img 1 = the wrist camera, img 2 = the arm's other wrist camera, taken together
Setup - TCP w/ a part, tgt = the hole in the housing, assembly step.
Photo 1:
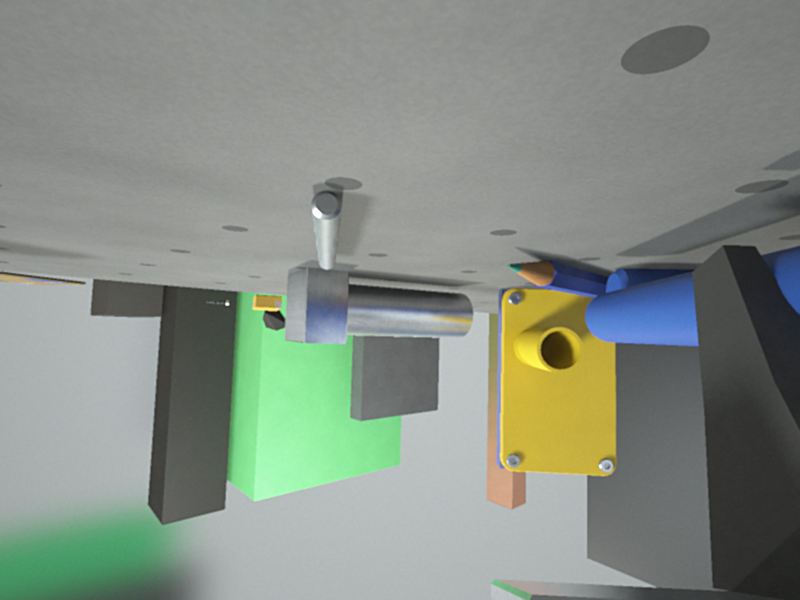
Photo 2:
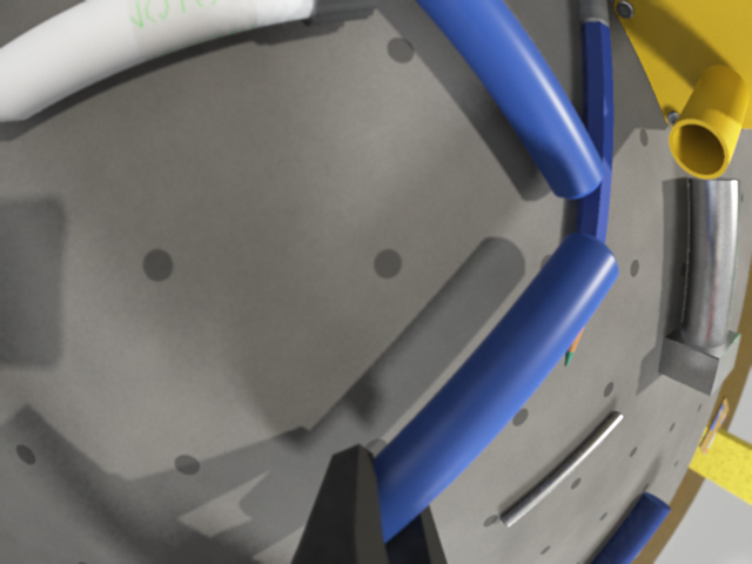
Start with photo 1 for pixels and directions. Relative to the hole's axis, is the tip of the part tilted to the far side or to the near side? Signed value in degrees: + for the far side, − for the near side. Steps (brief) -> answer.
If it were straight, the part would be seen about 24° from end-on
It's seen about 21° from end-on
Its tail end leans 24 - 21 = 3° to the near side, so its tip points to the far side
Answer: 3
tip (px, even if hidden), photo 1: (609, 317)
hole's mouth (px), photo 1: (560, 350)
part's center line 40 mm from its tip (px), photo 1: (683, 310)
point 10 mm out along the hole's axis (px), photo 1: (569, 351)
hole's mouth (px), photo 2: (698, 150)
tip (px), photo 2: (594, 252)
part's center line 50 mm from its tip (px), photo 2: (452, 429)
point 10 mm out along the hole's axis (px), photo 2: (688, 170)
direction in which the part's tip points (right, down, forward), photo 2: [0.68, -0.73, 0.08]
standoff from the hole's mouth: 43.7 mm
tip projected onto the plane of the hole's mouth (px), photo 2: (662, 150)
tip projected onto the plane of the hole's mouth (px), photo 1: (560, 321)
